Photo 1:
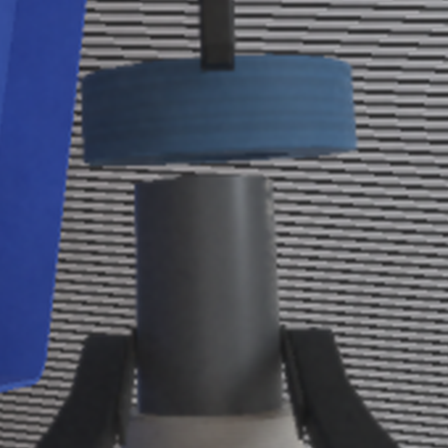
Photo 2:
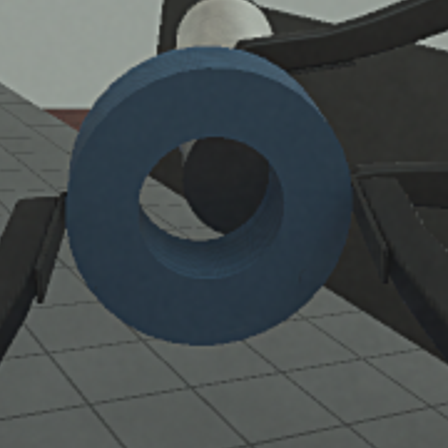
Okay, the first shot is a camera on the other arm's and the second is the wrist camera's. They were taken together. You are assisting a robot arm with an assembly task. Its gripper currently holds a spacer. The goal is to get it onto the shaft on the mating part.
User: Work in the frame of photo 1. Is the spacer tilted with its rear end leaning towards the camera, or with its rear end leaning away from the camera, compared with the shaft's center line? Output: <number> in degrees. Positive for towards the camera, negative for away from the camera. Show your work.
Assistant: Leading end at (220, 157)
10 mm back along its center line: (216, 91)
If it were straight, that would be at (217, 92)
The difference has a component of 1.2 px towards the camera
At about 1.29 px/mm, that's 1.2 / 1.29 = 0.9 mm
Its rear end leans asin(0.9 / 10) = 5° that way, so its leading end points away from the camera
Answer: 5

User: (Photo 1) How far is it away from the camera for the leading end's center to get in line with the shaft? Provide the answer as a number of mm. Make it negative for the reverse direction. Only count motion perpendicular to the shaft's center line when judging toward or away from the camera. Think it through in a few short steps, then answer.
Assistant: Photo 1: leading end at (220, 157), shaft at (203, 183)
Photo 2: leading end at (202, 175), shaft at (244, 178)
Let g be the gap along the axis, d the offset away from photo 1's camera, and s the offset to the right in photo 1
s ≈ 2.5 mm
In photo 1 it looks 3.8 mm out along the axis: 0.99 g - 0.11 d = 3.8
In photo 2 it looks -6.3 mm across the axis (right is positive): -0.99 d + 0.11 s = -6.3
Solving: g = 4.6 mm, d = 6.6 mm
Answer: -6.6

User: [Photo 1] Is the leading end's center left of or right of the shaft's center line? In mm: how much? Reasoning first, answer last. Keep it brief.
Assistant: Leading end at (220, 157), shaft at (203, 183)
Gap along the axis ≈ 4.5 mm
Pushed straight on, it lands at (221, 188)
Its miss has a component of 17.4 px right
Scale that way ≈ 6.86 px/mm
Offset = 17.4 / 6.86 = 2.5 mm
Answer: 2.5 mm right
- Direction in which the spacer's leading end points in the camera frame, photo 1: [0.05, 0.98, -0.17]
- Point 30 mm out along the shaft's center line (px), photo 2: (256, 265)
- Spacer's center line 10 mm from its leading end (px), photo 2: (209, 201)
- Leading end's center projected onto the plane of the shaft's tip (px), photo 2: (202, 164)
